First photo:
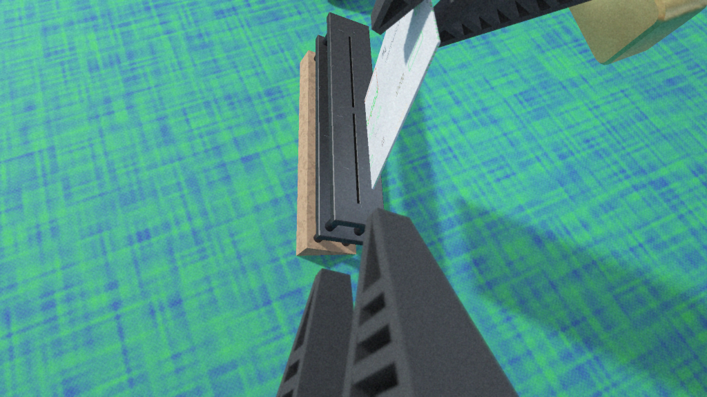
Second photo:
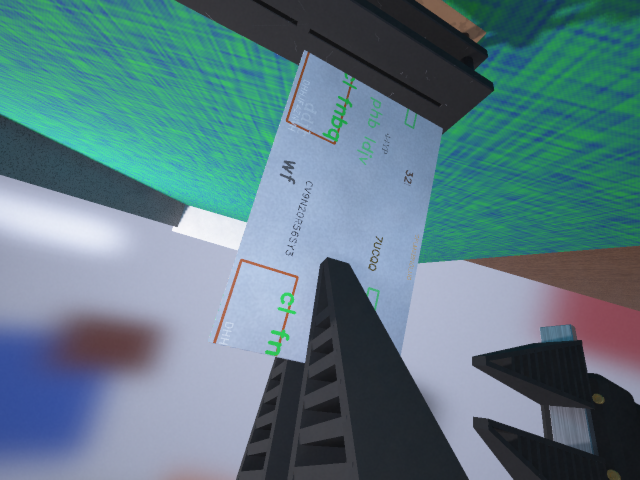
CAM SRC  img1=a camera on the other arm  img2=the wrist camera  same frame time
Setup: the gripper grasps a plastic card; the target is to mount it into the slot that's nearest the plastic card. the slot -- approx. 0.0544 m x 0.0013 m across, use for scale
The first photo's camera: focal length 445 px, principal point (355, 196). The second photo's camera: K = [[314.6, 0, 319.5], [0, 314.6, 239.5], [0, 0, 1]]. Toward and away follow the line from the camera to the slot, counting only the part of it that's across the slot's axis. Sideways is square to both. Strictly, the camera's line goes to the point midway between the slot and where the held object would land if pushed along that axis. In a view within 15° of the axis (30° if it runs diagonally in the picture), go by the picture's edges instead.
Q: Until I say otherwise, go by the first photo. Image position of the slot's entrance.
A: (356, 155)

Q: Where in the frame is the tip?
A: (368, 142)

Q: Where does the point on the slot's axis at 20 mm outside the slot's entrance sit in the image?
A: (374, 134)

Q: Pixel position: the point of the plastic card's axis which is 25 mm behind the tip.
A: (381, 108)

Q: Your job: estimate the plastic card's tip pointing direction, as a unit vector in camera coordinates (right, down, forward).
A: [-0.20, 0.49, 0.85]

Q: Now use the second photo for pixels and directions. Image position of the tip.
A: (378, 92)

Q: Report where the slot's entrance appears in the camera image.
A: (380, 71)

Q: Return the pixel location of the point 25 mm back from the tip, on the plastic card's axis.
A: (362, 160)

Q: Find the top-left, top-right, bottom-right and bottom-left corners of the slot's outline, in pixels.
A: (313, 31), (439, 103), (437, 106), (311, 34)

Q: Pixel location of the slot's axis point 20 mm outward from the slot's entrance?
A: (378, 112)

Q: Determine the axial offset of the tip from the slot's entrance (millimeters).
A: 12

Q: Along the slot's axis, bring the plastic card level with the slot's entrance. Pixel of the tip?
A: (380, 68)

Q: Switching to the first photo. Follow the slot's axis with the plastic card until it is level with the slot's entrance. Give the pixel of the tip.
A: (357, 155)

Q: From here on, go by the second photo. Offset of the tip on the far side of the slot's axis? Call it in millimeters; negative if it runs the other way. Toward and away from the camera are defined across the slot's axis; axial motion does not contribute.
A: -1

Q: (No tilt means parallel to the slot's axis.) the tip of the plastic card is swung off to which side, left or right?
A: right

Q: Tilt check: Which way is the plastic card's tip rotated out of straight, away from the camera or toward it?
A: The tip is rotated 11.6° toward the camera.
